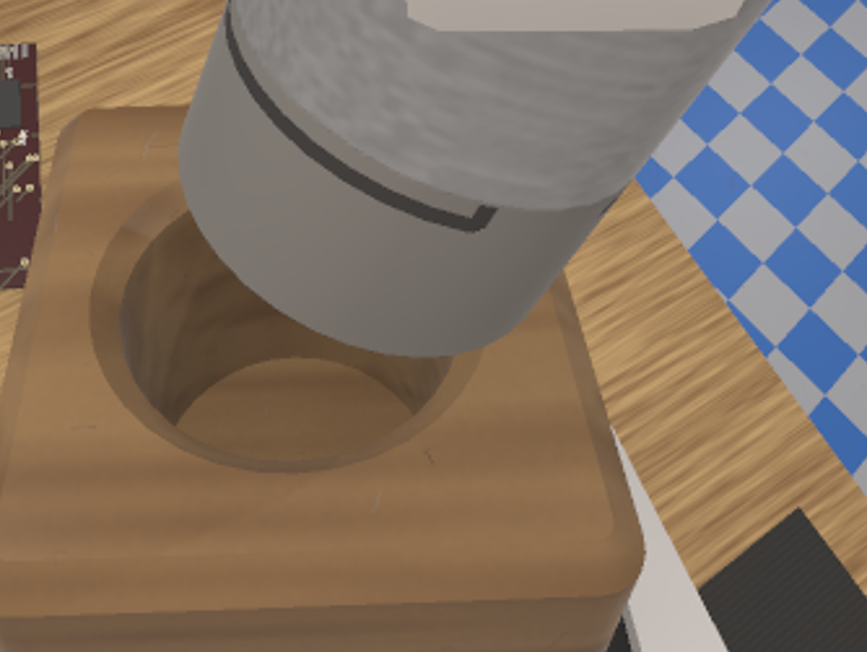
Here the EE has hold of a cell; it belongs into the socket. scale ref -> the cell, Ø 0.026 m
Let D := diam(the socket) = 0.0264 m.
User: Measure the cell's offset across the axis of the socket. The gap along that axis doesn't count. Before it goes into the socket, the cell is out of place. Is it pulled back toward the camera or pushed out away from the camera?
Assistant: Pulled back

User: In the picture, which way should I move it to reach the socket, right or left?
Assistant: left

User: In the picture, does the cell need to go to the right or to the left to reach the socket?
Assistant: It needs to go to the left.

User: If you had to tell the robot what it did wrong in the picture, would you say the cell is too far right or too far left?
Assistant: I'd say it's too far right.

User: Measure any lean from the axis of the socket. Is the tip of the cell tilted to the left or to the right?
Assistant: The tip is tilted to the left.

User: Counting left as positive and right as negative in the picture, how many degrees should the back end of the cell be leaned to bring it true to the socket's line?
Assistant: 20°

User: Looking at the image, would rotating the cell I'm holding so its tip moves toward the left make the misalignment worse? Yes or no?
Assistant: Yes
